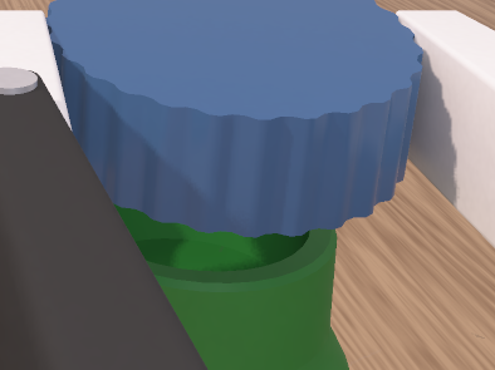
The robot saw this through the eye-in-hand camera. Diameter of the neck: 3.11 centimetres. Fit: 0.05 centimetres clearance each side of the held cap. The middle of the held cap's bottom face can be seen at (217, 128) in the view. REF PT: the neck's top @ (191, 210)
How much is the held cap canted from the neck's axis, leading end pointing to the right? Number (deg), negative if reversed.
-2
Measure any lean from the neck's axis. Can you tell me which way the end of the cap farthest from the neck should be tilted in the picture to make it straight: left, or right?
Left
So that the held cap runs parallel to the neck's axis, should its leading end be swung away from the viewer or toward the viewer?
toward
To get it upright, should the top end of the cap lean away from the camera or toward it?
away
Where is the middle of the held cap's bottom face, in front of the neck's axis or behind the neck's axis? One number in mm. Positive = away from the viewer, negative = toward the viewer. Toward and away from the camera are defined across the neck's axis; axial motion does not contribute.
-5
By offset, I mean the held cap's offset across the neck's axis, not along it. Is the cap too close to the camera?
Yes.
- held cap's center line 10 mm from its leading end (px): (225, 42)
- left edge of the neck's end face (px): (60, 196)
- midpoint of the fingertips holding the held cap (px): (216, 74)
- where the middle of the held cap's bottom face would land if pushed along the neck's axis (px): (211, 237)
